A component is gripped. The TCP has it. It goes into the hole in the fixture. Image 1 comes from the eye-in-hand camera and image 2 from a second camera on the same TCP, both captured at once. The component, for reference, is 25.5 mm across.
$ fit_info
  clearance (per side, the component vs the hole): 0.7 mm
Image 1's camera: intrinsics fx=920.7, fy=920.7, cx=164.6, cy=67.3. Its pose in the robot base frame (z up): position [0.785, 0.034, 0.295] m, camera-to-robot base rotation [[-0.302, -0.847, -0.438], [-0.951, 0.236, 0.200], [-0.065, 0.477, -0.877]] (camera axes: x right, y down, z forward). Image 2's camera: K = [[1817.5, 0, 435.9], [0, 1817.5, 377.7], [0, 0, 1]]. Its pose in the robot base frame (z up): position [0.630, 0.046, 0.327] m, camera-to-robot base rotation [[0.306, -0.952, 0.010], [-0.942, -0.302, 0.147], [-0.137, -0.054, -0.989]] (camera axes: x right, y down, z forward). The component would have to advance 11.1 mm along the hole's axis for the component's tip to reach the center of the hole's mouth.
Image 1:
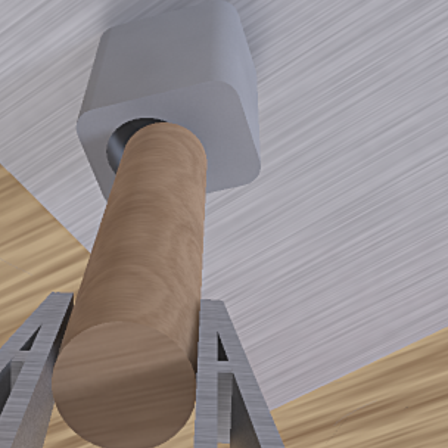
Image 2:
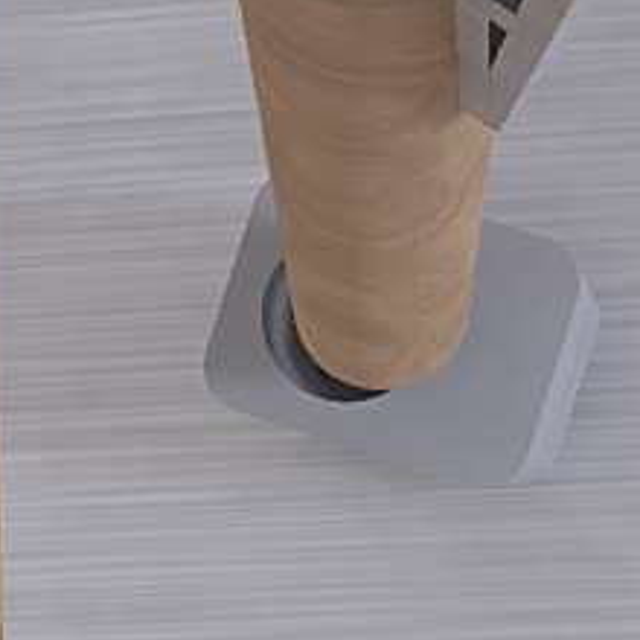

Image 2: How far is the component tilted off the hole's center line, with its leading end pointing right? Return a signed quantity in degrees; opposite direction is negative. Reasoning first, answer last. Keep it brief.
Leading end at (381, 305)
50 mm back along its center line: (379, 177)
If it were straight, that would be at (311, 265)
The difference has a component of 65.0 px right
At about 8.3 px/mm, that's 65.0 / 8.3 = 7.8 mm
Its back end leans asin(7.8 / 50) = 9° that way, so its leading end points left
Answer: -9
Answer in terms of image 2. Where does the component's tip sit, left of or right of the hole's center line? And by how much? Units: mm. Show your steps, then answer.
Leading end at (381, 305), hole at (347, 314)
Gap along the axis ≈ 11.1 mm
Pushed straight in, it lands at (393, 312)
Its miss has a component of 46.5 px right
Scale that way ≈ 6.5 px/mm
Offset = 46.5 / 6.5 = 7.2 mm
Answer: 7.2 mm right
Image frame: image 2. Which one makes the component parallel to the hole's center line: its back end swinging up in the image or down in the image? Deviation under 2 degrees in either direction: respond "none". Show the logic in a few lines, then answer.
Leading end at (381, 305)
50 mm back along its center line: (379, 177)
If it were straight, that would be at (311, 265)
The difference has a component of 88.4 px up in the image
At about 8.38 px/mm, that's 88.4 / 8.38 = 10.5 mm
Its back end leans asin(10.5 / 50) = 12° that way, so its leading end points down in the image
Answer: Down
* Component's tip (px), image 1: (164, 163)
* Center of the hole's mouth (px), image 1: (148, 154)
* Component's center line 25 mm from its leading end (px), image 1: (159, 193)
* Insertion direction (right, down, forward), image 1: [0.07, -0.48, 0.88]
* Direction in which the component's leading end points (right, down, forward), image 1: [0.06, -0.23, 0.97]
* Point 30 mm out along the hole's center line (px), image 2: (306, 295)
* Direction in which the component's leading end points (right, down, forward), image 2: [-0.02, 0.26, 0.96]
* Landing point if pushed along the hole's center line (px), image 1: (166, 142)
